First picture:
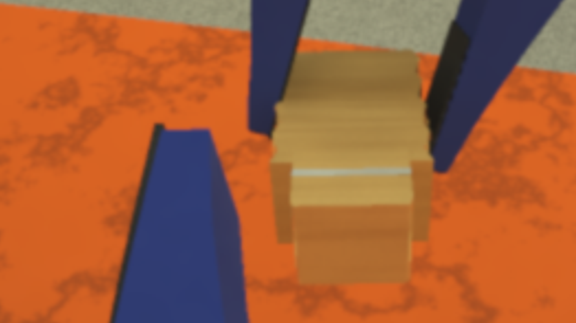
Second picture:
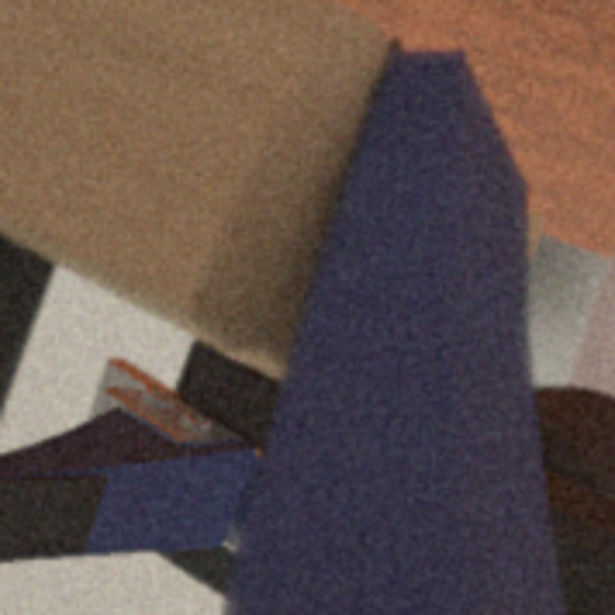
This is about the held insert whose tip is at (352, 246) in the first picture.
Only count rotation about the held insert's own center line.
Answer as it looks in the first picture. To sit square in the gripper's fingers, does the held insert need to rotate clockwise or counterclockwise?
clockwise
